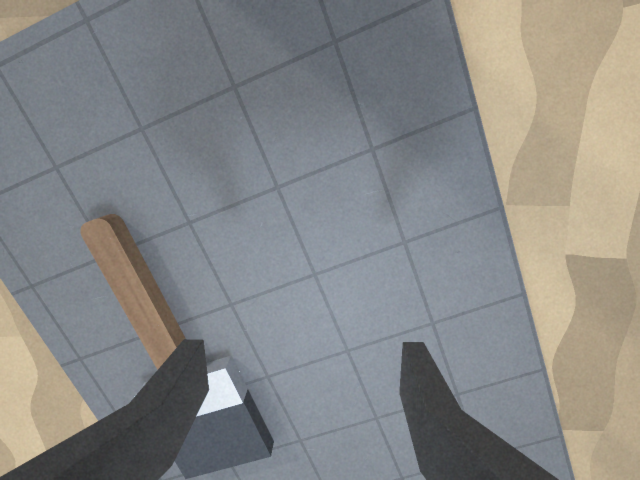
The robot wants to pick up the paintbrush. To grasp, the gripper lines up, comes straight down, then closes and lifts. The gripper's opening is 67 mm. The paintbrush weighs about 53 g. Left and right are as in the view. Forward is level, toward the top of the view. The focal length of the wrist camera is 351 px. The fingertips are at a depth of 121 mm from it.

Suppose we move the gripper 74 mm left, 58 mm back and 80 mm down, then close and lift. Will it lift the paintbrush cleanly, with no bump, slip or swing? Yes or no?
Yes

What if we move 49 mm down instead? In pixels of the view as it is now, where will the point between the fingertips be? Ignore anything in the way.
(311, 302)

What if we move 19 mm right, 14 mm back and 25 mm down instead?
(352, 358)

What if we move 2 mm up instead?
(302, 371)
